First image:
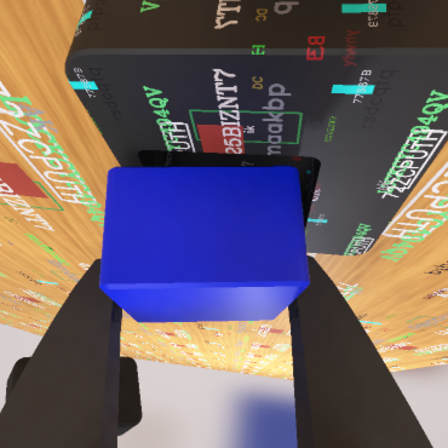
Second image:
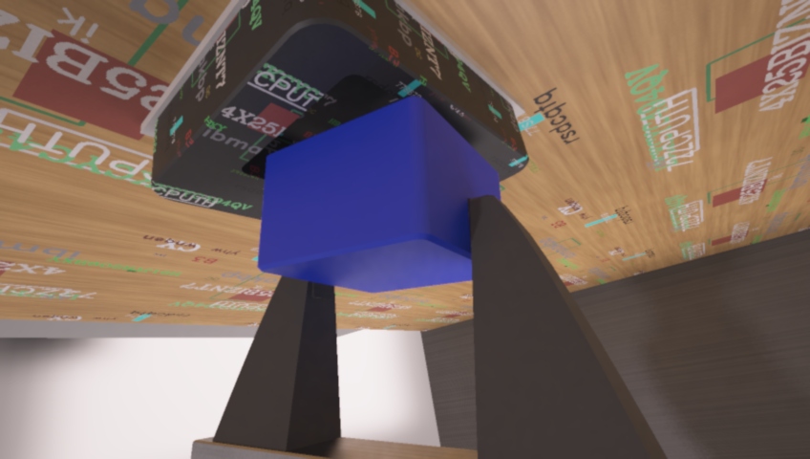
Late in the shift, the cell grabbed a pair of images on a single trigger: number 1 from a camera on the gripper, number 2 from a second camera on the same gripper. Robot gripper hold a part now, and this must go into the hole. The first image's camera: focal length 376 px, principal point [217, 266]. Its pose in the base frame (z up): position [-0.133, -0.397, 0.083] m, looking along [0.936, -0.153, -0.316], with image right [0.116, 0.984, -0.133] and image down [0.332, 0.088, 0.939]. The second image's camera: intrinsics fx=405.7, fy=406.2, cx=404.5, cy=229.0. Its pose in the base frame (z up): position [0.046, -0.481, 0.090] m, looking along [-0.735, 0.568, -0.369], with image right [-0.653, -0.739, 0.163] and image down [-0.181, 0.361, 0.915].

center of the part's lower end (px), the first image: [204, 207]
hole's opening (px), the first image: [232, 200]
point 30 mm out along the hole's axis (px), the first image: [220, 291]
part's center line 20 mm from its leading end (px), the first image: [205, 270]
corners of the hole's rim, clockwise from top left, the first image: [134, 149], [322, 157], [303, 237], [175, 227]
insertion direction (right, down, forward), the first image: [0.13, -0.94, 0.32]
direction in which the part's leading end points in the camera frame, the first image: [-0.02, -0.95, 0.30]
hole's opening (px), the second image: [359, 158]
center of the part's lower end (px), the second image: [389, 164]
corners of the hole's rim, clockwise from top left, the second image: [236, 171], [352, 69], [473, 146], [363, 209]
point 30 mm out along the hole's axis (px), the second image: [373, 255]
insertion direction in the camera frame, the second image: [-0.16, -0.91, 0.37]
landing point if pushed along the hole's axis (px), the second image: [386, 149]
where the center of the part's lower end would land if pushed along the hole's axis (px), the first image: [206, 193]
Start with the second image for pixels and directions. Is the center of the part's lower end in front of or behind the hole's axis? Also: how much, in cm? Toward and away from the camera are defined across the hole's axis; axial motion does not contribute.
0.3 cm in front
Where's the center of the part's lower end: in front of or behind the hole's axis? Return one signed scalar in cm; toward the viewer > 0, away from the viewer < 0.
0.3
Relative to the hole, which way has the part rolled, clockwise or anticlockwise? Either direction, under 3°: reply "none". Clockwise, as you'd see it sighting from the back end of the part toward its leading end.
clockwise
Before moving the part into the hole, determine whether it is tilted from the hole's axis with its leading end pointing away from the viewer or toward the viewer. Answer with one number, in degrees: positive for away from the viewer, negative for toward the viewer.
-4
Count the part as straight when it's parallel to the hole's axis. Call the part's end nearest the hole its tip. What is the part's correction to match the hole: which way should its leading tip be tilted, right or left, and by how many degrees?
Left, 8 degrees
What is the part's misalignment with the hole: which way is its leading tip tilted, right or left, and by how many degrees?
Right, 8 degrees
